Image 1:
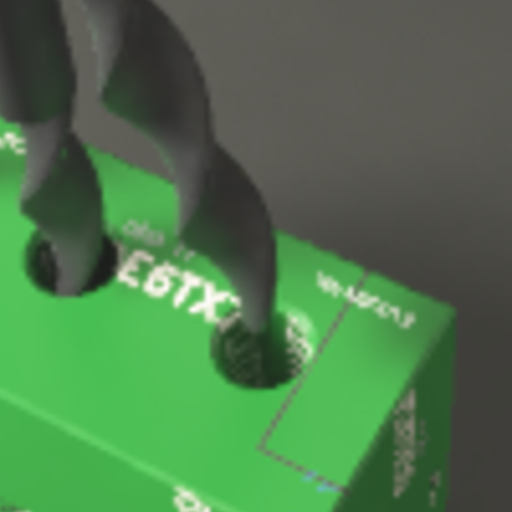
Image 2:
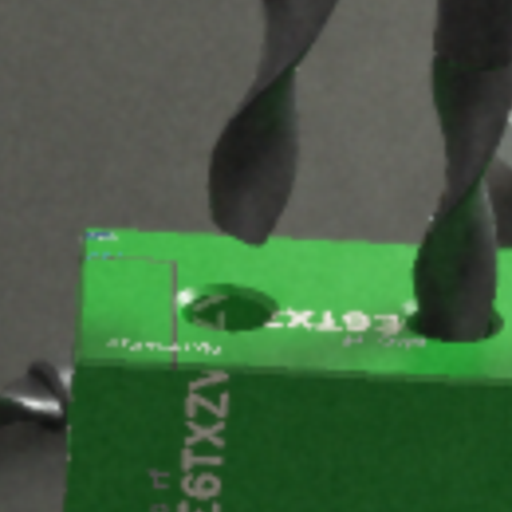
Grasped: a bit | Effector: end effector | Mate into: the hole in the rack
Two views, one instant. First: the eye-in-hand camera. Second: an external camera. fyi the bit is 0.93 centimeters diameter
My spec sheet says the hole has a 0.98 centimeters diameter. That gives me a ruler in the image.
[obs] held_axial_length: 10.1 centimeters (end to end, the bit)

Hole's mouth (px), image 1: [263, 345]
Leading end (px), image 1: [257, 293]
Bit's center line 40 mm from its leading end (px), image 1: [140, 65]
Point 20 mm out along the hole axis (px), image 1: [251, 245]
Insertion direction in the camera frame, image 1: [0.12, 0.57, 0.81]
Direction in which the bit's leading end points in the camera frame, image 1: [0.31, 0.55, 0.77]
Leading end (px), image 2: [236, 229]
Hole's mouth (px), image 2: [226, 307]
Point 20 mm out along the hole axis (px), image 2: [239, 135]
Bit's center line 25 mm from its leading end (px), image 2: [293, 8]
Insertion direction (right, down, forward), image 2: [-0.08, 0.95, 0.29]
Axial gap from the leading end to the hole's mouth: 9.4 mm
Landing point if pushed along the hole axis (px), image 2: [230, 310]
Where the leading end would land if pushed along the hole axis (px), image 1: [262, 338]
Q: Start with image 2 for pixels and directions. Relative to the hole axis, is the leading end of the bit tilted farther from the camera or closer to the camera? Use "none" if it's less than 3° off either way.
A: Closer
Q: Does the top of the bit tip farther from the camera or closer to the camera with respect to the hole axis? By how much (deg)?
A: Farther, 6°
